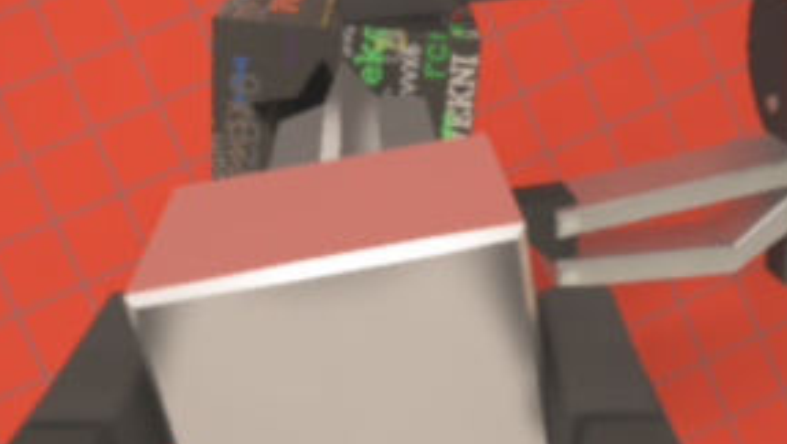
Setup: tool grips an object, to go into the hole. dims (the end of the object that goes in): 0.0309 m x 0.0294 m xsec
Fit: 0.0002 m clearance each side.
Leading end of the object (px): (356, 131)
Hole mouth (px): (320, 131)
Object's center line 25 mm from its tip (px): (357, 175)
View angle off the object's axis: 19.0°
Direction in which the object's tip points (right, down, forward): [-0.11, -0.34, 0.93]
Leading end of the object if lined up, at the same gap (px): (317, 142)
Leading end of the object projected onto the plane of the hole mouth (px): (358, 120)
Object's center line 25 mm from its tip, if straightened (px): (351, 177)
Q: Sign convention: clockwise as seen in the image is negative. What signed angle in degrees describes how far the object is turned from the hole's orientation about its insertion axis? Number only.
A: 14.0
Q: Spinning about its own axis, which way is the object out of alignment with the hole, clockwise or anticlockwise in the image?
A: It's out anticlockwise.
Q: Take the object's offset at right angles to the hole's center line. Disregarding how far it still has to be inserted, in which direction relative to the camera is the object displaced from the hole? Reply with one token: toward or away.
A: toward
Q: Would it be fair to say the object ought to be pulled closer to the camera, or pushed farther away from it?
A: pushed
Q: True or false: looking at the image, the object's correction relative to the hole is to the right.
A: False
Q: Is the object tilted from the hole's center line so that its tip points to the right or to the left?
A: Left
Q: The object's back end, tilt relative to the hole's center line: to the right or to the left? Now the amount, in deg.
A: 2.5° right
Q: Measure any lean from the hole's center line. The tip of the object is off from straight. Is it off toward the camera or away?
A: away
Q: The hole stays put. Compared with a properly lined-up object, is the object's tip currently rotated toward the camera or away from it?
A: The tip is rotated 1.5° away from the camera.
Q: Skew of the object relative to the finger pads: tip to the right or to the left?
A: Left
